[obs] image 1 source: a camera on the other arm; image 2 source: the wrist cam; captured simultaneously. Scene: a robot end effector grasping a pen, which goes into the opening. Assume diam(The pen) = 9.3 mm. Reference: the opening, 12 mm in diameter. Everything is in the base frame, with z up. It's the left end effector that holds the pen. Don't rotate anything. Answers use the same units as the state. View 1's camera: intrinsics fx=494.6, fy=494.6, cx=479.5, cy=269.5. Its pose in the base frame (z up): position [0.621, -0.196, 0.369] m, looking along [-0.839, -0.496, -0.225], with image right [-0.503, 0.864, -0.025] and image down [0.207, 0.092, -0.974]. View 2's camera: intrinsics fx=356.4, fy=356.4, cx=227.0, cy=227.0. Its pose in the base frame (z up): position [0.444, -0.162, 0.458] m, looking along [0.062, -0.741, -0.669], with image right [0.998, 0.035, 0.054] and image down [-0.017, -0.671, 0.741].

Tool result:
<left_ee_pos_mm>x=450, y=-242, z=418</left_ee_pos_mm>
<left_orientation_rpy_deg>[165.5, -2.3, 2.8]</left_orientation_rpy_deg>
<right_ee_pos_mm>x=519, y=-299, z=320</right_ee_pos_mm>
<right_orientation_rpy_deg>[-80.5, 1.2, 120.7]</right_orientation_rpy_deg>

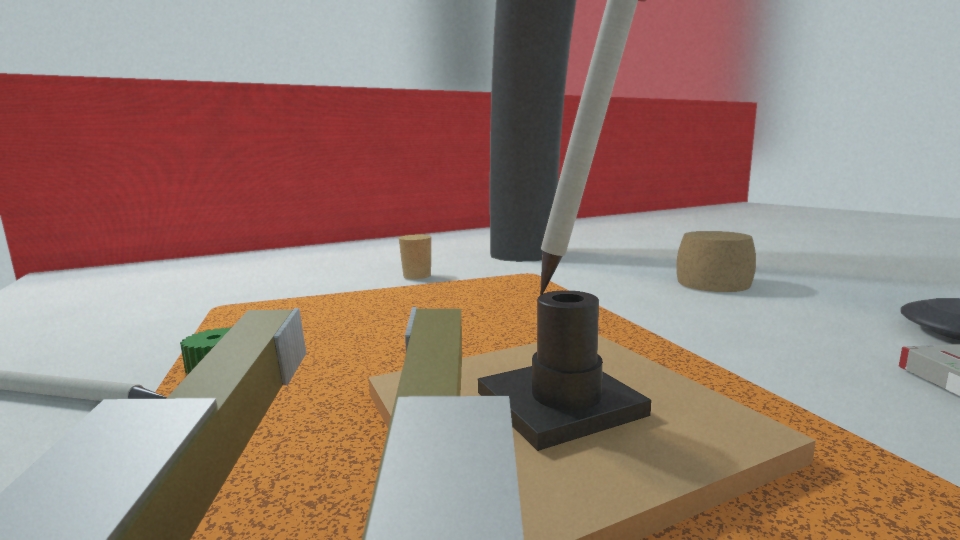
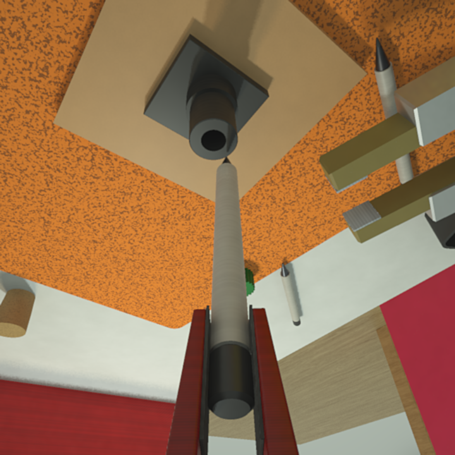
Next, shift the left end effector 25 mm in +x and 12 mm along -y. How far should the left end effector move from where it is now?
x=25, y=-12, z=0

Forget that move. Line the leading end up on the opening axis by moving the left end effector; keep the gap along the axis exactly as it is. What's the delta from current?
x=-6, y=8, z=0
